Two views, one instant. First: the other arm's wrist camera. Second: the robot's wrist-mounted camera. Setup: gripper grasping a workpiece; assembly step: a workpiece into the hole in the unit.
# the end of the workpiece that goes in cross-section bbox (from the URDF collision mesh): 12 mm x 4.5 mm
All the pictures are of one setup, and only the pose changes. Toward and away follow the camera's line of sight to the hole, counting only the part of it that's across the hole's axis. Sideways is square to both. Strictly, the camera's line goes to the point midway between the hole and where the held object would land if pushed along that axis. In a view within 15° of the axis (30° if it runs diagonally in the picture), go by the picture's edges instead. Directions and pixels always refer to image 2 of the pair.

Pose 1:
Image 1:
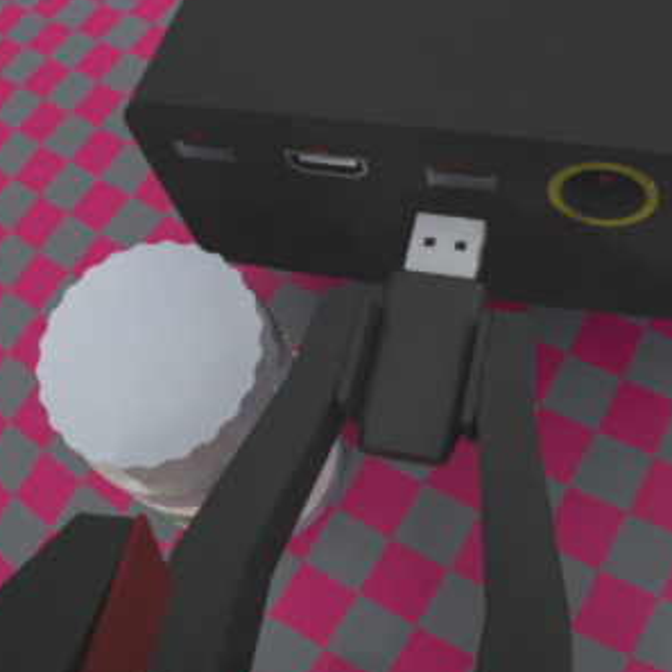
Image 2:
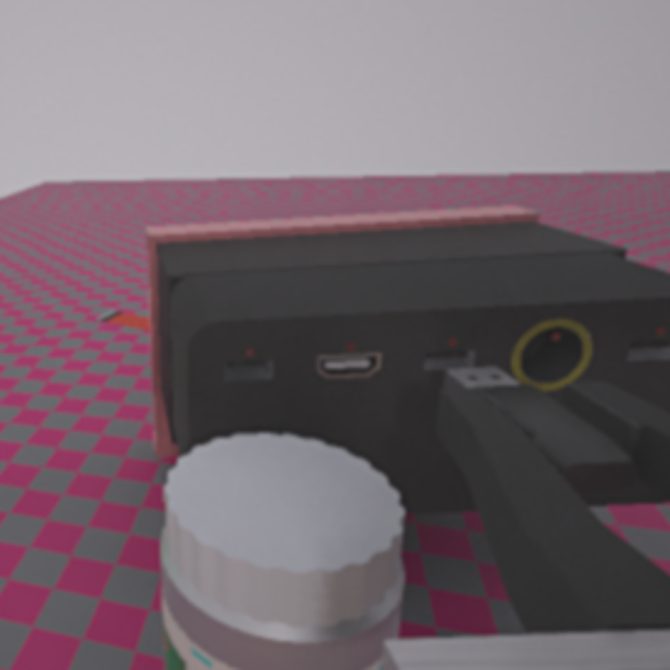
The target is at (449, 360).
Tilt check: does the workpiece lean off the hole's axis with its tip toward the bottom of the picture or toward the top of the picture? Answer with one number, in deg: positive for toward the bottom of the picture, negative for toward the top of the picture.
0
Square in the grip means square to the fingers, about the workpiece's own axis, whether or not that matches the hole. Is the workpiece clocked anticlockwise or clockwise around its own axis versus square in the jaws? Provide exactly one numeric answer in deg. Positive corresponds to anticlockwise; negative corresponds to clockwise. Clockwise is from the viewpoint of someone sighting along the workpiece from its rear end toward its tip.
0
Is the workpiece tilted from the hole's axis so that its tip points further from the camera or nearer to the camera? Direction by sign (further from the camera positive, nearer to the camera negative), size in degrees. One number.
0
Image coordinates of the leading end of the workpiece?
(469, 376)
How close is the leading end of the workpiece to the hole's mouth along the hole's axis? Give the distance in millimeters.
9.2 mm

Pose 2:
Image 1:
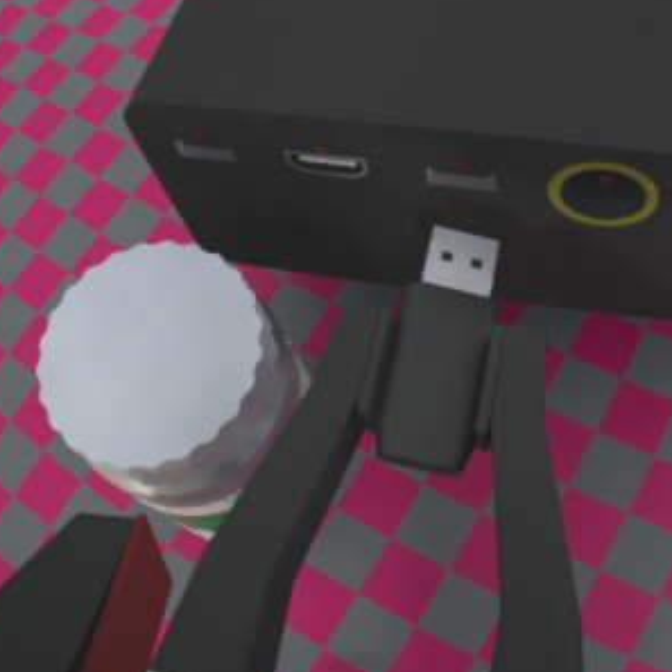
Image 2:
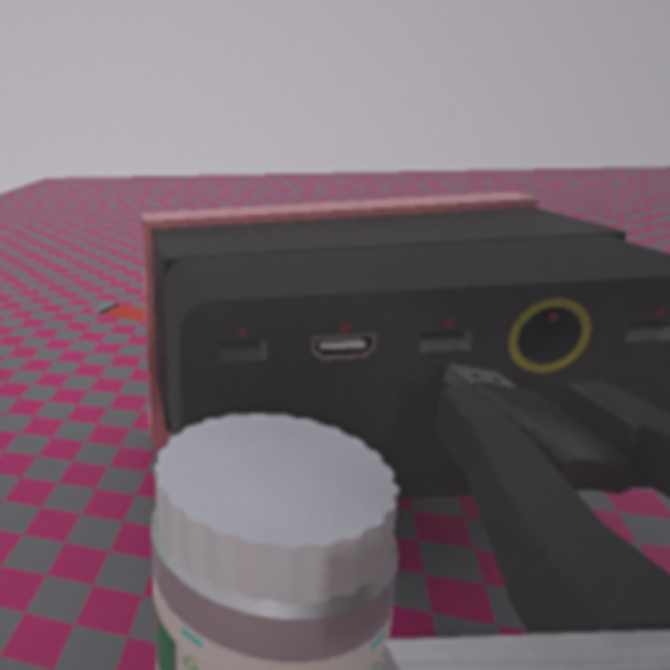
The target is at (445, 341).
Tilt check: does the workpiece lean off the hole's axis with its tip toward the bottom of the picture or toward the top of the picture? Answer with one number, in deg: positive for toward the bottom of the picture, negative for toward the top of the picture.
0
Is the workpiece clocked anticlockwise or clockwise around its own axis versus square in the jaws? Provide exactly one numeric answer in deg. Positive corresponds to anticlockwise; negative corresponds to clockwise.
-14
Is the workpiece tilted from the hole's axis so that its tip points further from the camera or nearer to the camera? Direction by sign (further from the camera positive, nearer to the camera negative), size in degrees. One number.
0
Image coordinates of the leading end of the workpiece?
(469, 376)
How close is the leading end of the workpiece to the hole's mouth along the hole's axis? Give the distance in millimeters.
8.7 mm

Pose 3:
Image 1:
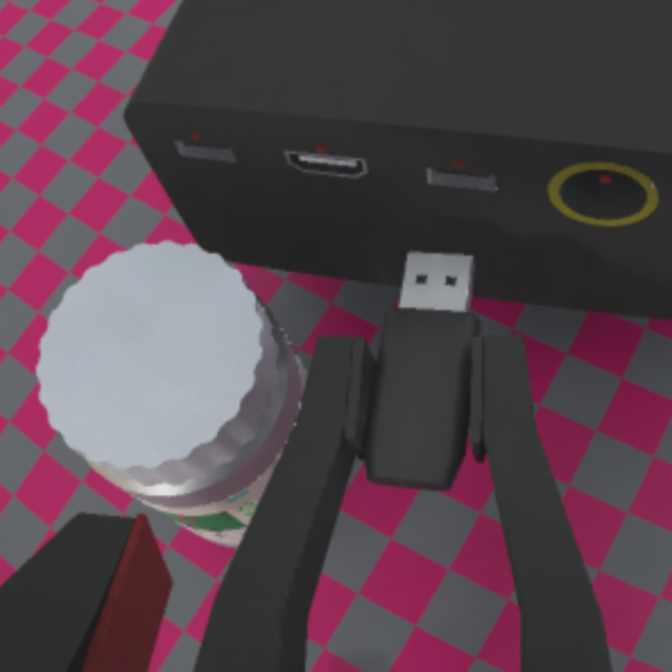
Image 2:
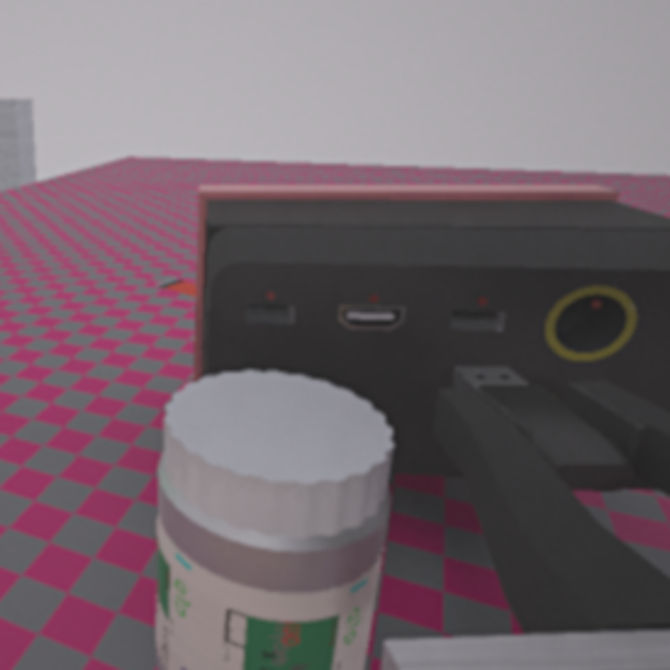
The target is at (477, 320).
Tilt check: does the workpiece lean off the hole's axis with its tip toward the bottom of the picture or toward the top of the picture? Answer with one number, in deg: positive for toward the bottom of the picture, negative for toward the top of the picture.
3
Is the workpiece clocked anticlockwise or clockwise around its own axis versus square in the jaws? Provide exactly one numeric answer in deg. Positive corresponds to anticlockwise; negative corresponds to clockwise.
0
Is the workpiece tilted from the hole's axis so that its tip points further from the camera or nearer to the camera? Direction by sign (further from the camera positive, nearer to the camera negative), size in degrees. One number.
-2
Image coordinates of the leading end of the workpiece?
(479, 374)
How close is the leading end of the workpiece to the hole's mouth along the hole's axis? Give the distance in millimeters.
11.2 mm
